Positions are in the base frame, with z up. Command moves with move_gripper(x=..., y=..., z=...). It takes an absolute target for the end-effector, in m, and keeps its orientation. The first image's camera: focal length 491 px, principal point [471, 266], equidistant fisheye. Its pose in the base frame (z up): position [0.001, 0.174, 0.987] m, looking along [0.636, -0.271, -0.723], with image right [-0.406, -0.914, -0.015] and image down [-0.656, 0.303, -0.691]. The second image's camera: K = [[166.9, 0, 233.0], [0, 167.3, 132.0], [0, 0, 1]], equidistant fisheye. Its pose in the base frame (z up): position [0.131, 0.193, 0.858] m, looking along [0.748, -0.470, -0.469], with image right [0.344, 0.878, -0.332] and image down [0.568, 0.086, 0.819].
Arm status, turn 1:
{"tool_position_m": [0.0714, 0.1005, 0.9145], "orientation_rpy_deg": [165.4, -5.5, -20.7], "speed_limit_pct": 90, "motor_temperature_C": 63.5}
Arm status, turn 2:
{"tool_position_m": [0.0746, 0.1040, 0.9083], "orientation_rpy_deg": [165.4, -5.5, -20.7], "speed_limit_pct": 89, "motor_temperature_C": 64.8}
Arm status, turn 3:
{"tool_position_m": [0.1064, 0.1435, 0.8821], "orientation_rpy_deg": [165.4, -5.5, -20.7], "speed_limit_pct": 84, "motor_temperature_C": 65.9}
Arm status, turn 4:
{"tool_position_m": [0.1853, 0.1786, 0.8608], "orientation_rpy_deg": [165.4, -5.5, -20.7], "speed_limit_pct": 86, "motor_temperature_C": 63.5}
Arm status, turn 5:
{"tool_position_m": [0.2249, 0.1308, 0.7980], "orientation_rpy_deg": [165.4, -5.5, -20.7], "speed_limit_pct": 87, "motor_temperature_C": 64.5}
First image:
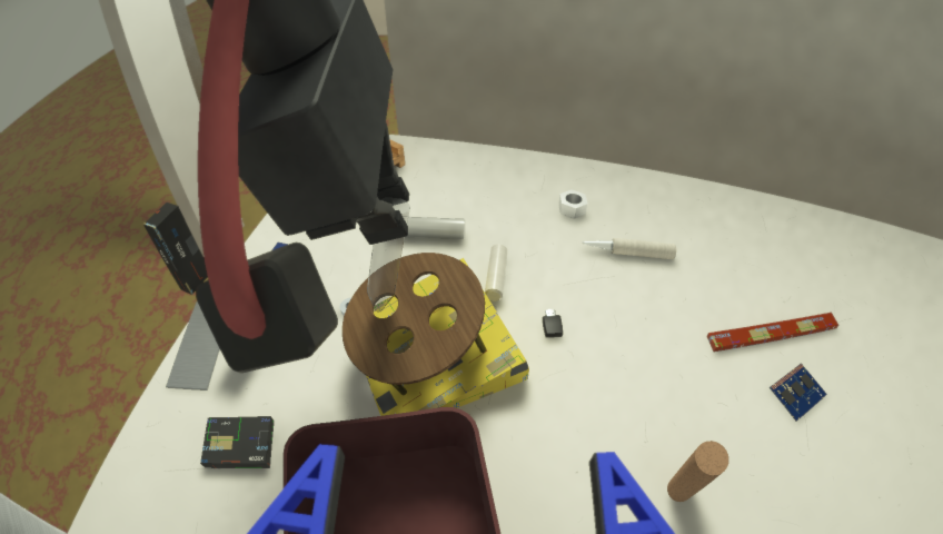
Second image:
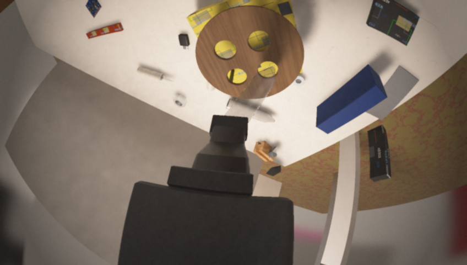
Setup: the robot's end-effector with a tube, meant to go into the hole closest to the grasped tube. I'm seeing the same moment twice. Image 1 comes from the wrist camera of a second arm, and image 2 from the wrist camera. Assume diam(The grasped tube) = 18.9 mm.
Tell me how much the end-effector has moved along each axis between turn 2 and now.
[0.1503, 0.0268, -0.1103]
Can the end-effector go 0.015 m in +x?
move_gripper(x=0.2399, y=0.1308, z=0.7980)
